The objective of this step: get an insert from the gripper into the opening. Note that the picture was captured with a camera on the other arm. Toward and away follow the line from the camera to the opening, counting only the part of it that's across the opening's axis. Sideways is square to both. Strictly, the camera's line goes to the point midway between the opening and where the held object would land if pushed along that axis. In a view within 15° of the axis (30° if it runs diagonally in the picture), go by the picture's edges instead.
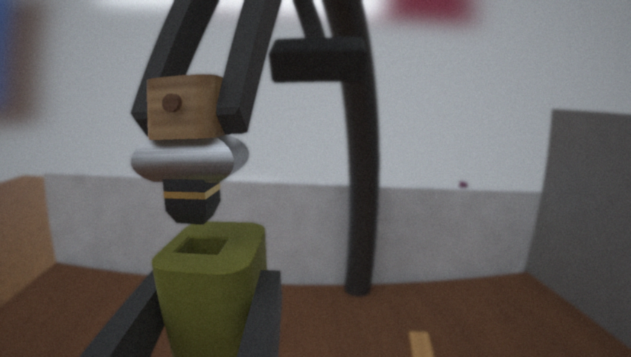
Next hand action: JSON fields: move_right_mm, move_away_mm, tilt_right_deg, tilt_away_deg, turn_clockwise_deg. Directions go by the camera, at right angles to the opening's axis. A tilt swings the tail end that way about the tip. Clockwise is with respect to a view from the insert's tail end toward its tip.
{"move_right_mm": 1.4, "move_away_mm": 1.9, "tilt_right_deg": 0, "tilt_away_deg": 0, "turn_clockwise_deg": -3}
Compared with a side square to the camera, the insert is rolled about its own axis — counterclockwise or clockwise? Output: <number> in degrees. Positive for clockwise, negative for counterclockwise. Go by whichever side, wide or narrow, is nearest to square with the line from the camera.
24
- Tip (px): (195, 219)
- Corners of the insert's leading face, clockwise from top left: (176, 223), (187, 214), (213, 215), (203, 224)
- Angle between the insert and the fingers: 38 degrees
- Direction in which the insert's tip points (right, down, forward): [0.00, 0.98, 0.19]
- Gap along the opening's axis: 9.1 mm
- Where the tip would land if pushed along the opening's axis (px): (198, 247)
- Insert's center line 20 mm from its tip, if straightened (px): (190, 154)
